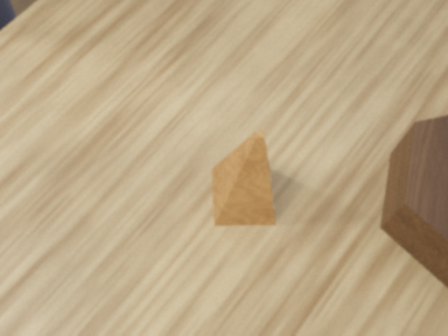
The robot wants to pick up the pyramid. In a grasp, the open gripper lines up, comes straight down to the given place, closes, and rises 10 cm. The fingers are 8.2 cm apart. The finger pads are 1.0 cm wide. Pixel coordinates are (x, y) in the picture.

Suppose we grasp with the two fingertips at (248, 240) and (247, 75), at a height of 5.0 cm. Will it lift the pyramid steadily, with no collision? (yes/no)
yes
